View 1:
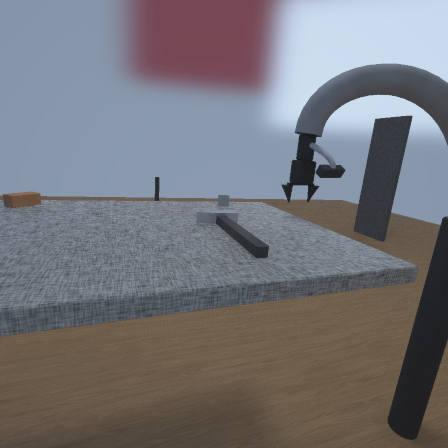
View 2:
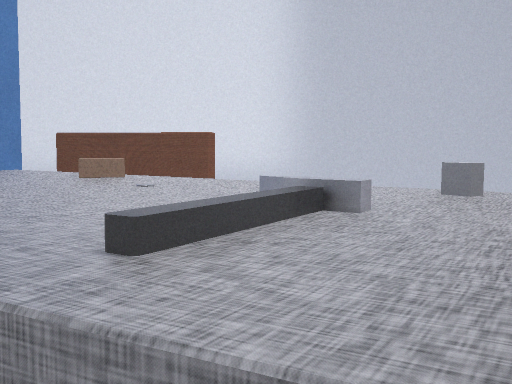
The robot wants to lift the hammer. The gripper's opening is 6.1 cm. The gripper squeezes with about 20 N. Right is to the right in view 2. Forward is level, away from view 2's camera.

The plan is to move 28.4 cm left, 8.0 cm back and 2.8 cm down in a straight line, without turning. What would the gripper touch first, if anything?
The hammer
